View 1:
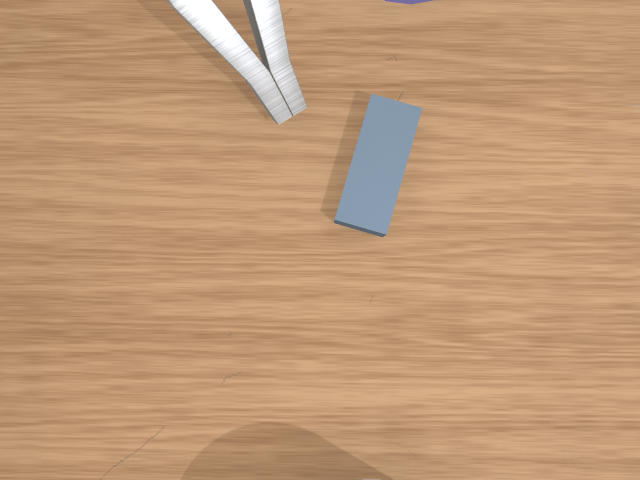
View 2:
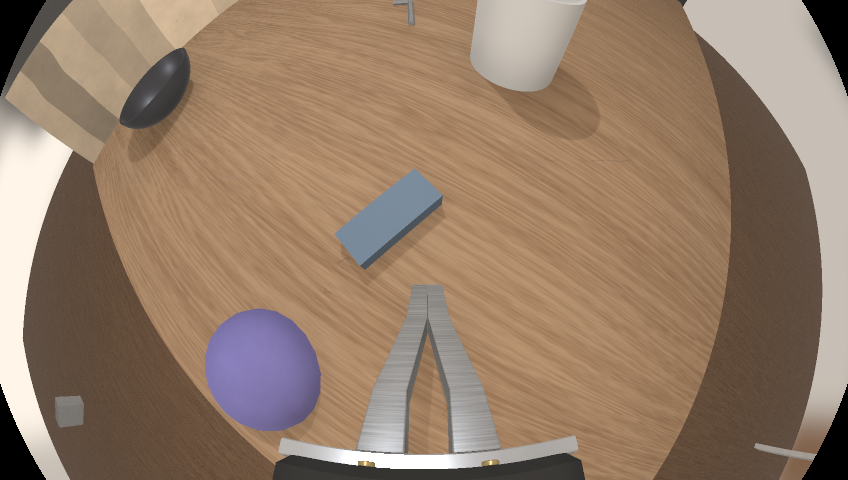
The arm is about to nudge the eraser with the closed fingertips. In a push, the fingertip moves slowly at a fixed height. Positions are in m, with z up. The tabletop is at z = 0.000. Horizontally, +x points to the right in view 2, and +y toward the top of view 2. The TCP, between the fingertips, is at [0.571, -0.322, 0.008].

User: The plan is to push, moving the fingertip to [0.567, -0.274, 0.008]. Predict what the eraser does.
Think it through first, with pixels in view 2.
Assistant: The push goes from [427, 293] to [418, 201].
In view 2, it goes mostly up.
The center of mass is at [389, 218].
The push's line passes right of the center of mass.
Pushing up, right of the center of mass, turns it counterclockwise.
Answer: It slides, and turns counterclockwise by about 25° (seen from above).

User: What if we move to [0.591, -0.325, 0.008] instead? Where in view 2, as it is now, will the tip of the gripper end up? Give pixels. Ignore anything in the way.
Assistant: [468, 299]

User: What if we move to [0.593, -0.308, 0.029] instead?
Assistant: [478, 256]
